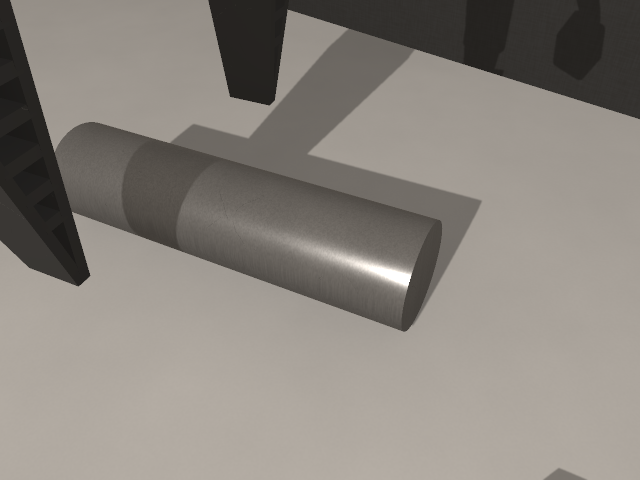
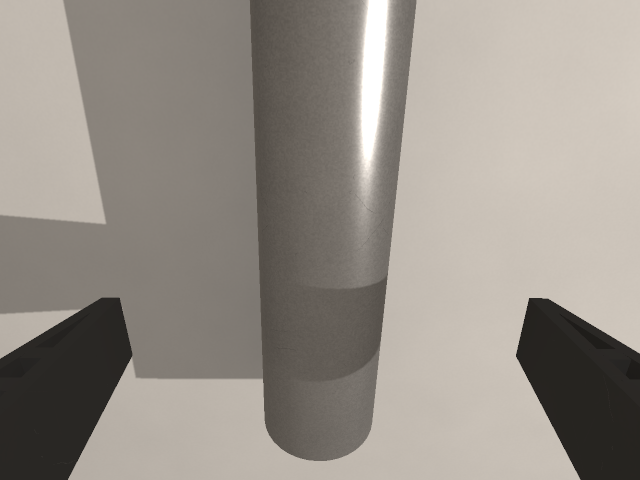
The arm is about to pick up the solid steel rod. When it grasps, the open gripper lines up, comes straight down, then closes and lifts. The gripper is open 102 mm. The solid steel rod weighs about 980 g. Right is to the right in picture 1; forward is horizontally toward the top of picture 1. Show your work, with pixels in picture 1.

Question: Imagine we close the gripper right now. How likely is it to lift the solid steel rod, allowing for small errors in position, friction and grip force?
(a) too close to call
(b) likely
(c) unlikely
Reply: Open fingertips: (65, 266) and (249, 101)
Their height above the table: 30 mm
Way in: clear.
The fingers overlap it by 5 mm from their tips.
They meet a corner or a slope.
That's too steep for friction to hold.
Answer: c
